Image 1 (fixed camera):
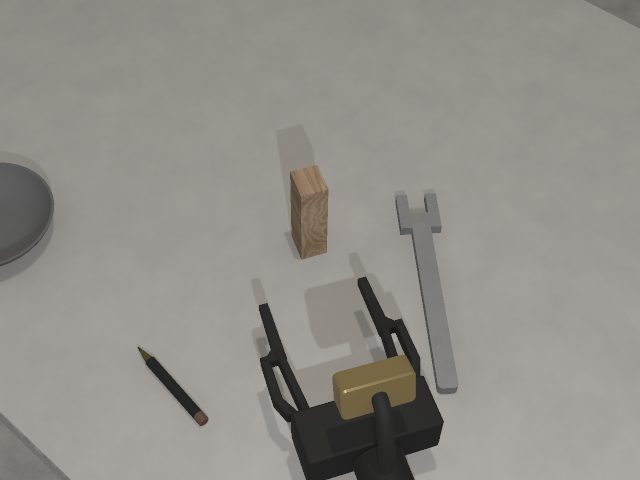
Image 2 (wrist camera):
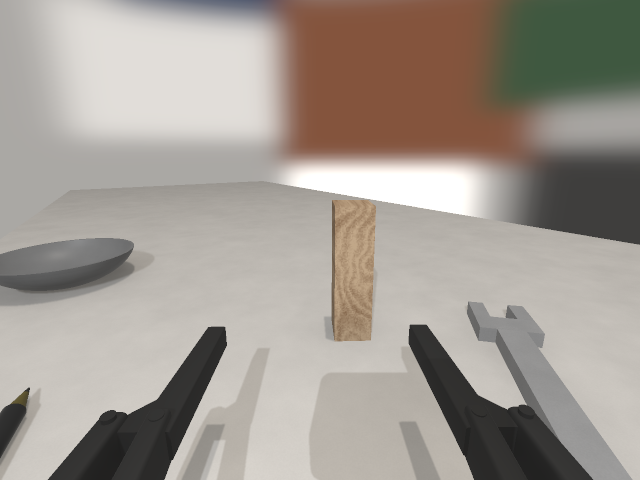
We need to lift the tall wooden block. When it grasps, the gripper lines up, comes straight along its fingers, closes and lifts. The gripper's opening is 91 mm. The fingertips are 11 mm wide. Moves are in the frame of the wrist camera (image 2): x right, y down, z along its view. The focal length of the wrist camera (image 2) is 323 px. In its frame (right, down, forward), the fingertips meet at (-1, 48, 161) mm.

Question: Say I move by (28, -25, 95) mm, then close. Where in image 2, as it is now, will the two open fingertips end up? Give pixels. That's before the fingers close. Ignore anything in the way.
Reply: (296, 269) and (411, 268)

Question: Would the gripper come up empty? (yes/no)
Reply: no
